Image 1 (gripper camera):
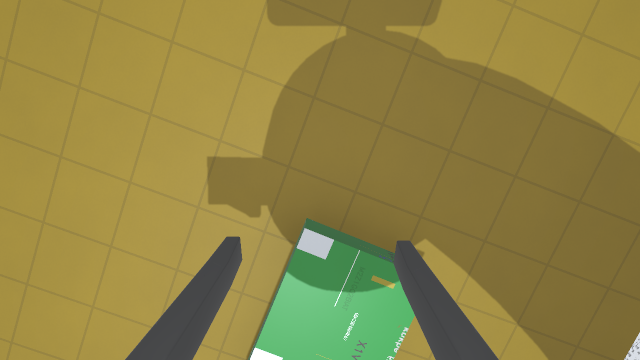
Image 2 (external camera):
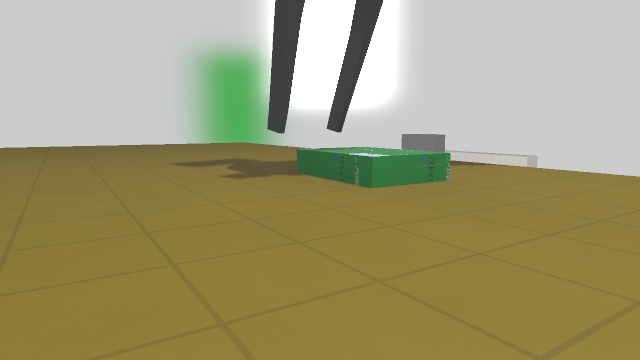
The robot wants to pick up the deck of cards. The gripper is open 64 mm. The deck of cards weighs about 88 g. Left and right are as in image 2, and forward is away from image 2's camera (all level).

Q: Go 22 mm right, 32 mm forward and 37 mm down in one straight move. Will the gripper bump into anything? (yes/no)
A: yes
